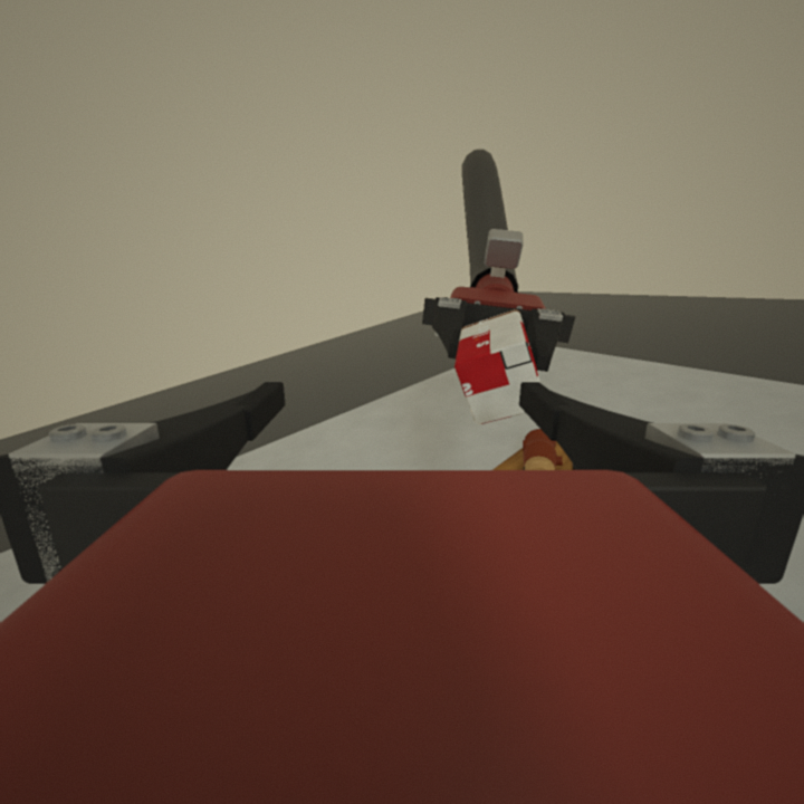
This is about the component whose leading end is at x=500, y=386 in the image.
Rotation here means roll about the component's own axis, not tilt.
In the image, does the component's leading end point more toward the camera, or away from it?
Toward
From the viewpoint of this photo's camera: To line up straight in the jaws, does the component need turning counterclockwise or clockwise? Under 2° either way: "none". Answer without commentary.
Clockwise
